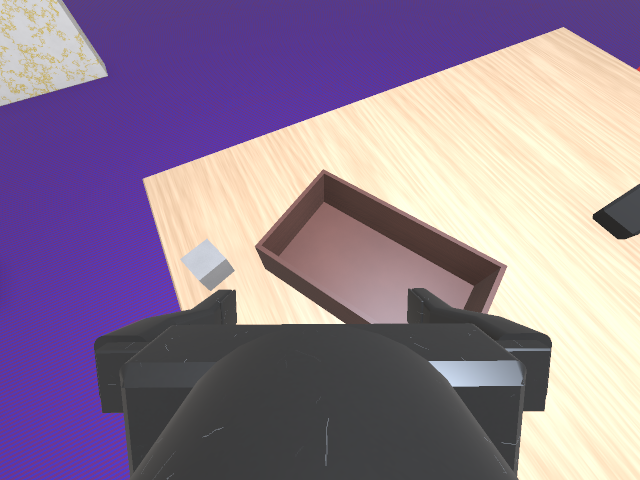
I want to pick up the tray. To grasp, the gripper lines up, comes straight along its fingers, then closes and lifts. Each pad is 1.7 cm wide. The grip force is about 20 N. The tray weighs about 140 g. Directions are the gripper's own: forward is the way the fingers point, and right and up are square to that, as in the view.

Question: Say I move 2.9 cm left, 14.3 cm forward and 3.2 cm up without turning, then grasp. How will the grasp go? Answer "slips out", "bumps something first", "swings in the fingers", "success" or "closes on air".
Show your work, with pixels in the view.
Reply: Open fingertips: (247, 223) and (334, 222)
Their height above the table: 2.5 cm
Way in: clear.
The fingers overlap it by 3.5 cm from their tips.
Width at the pads: 2.2 cm
Once gripped, the pads press on it head-on.
Weight: about 140 g
Center of mass: (372, 270)
The pads can hold that.
Answer: success
